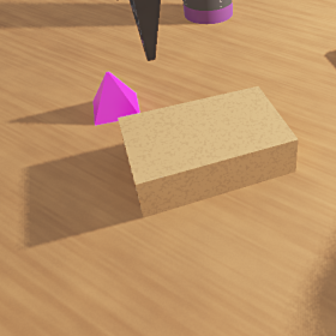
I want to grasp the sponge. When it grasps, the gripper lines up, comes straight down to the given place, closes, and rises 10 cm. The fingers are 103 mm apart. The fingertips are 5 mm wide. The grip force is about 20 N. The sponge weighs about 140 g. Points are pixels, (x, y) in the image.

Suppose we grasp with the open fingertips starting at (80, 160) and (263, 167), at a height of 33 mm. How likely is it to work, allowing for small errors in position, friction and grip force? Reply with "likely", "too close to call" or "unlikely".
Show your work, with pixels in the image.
Way in: clear.
Between the pads: nothing. They close 5 mm short of it.
Answer: unlikely
